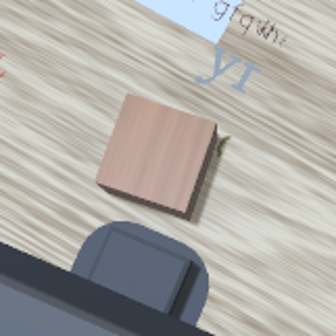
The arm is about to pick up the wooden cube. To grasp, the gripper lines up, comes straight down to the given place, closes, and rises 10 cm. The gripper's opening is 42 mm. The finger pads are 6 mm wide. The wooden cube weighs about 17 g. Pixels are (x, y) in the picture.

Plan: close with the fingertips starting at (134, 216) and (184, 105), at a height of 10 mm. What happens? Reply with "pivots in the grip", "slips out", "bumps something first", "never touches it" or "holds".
holds
